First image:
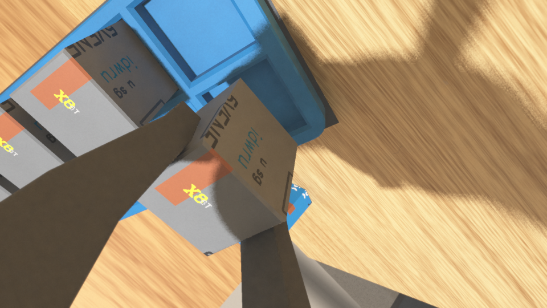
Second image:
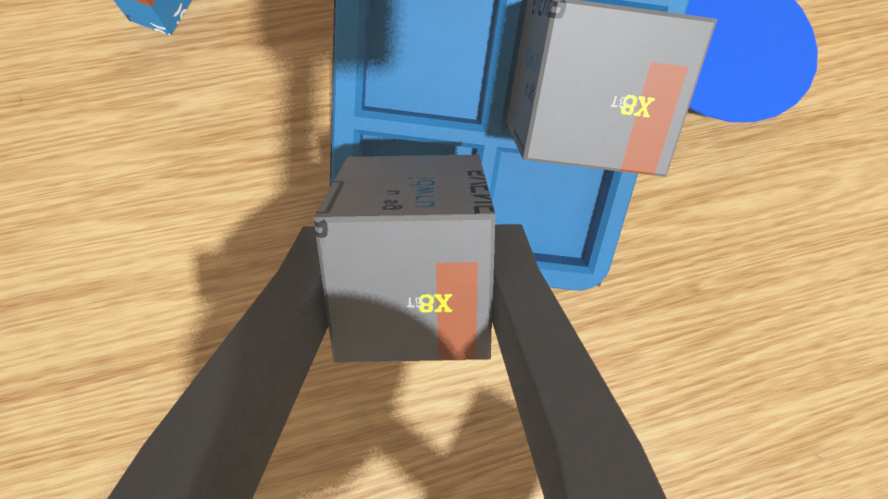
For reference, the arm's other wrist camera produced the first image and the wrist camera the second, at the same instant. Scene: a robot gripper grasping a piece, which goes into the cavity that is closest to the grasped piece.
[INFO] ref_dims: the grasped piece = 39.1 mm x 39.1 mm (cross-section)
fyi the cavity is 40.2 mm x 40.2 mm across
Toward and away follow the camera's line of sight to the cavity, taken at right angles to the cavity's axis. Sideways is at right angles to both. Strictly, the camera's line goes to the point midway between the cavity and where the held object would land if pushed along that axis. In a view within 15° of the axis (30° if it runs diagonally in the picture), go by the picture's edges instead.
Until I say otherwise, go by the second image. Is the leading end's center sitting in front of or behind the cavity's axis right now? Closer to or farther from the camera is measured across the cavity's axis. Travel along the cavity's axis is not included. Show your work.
The second image: leading end at (416, 215), cavity at (413, 198)
The first image: leading end at (238, 133), cavity at (253, 111)
Let g be the gap along the axis, d the offset away from the second image's camera, and s the offset to the right in the second image
s ≈ 1.8 mm
In the second image it looks 5.0 mm out along the axis: 0.35 g + 0.94 d - 0.01 s = 5.0
In the first image it looks 11.7 mm out along the axis: 0.51 g - 0.64 d - 0.57 s = 11.7
Solving: g = 21.6 mm, d = -2.7 mm
Answer: In front
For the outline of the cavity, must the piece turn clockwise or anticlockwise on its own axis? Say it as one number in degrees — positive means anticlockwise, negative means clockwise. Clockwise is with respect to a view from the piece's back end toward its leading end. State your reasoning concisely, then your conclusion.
Across its leading end, its midline runs from (356, 216) to (475, 214)
Matched to the cavity, that would run from (356, 209) to (474, 221)
So it's rolled about 8° anticlockwise
Answer: -8
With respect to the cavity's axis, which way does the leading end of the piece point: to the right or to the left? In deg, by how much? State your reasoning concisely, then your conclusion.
Leading end at (416, 215)
30 mm back along its center line: (411, 258)
If it were straight, that would be at (409, 258)
The difference has a component of 2.6 px to the right
At about 3.82 px/mm, that's 2.6 / 3.82 = 0.7 mm
Its back end leans asin(0.7 / 30) = 1° that way, so its leading end points to the left
Answer: 1° left
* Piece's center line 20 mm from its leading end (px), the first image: (227, 158)
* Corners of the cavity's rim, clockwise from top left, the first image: (200, 97), (265, 59), (307, 126), (244, 154)
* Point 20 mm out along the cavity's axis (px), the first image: (246, 132)
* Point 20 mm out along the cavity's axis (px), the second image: (409, 220)
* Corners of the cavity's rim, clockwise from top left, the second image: (359, 135), (477, 150), (462, 255), (354, 243)
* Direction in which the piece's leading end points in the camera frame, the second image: [-0.01, -0.44, 0.90]
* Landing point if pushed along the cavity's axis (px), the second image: (419, 192)
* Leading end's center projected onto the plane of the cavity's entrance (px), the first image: (247, 111)
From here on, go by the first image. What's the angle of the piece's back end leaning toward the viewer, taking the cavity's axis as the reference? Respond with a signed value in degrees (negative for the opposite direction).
1
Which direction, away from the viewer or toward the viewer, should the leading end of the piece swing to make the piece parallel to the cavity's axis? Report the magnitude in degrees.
1° toward
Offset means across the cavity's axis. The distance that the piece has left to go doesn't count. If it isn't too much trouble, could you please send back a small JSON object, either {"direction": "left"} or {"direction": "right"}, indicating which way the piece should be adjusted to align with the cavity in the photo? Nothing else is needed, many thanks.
{"direction": "right"}
